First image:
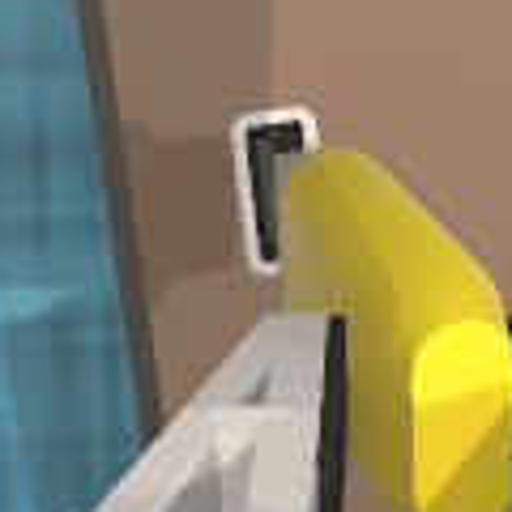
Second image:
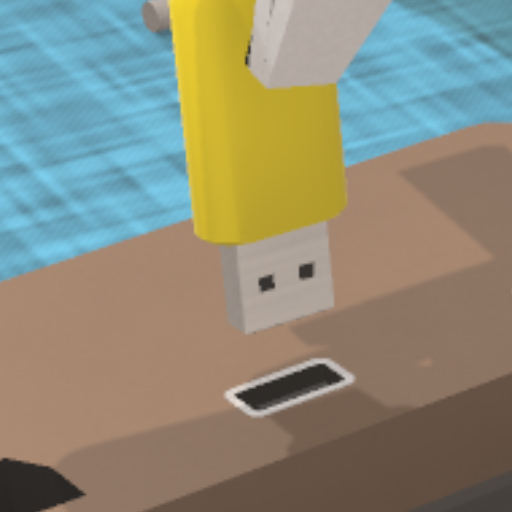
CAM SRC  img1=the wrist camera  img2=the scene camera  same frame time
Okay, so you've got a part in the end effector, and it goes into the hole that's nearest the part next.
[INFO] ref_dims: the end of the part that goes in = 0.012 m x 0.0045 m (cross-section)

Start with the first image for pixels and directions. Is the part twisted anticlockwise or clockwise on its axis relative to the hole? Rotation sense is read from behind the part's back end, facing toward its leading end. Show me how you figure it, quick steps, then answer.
Across its leading end, its midline runs from (276, 222) to (328, 217)
Matched to the hole, that would run from (276, 224) to (328, 215)
So it's rolled about 5° clockwise
Final answer: Clockwise
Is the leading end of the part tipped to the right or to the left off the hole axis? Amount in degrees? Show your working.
Leading end at (302, 219)
30 mm back along its center line: (396, 341)
If it were straight, that would be at (355, 349)
The difference has a component of 41.7 px to the right
At about 14.5 px/mm, that's 41.7 / 14.5 = 2.9 mm
Its back end leans asin(2.9 / 30) = 6° that way, so its leading end points to the left
Final answer: 6° left
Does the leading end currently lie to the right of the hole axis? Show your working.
Leading end at (302, 219), hole at (281, 192)
Gap along the axis ≈ 9.3 mm
Pushed straight in, it lands at (289, 188)
Its miss has a component of 9.4 px to the right
Scale that way ≈ 11.38 px/mm
Offset = 9.4 / 11.38 = 0.8 mm
Final answer: Yes
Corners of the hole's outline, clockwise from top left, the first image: (243, 127), (302, 119), (318, 255), (260, 264)
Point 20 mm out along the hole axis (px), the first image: (309, 265)
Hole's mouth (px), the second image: (289, 387)
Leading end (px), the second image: (281, 316)
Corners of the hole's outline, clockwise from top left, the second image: (232, 394), (321, 362), (346, 379), (257, 412)
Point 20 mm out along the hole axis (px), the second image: (283, 235)
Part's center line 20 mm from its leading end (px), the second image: (265, 155)
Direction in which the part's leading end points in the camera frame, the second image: [0.05, 0.87, 0.49]
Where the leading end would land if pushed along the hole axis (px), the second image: (284, 385)
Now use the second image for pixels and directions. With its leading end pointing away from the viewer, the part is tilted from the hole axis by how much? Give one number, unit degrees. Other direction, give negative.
-5
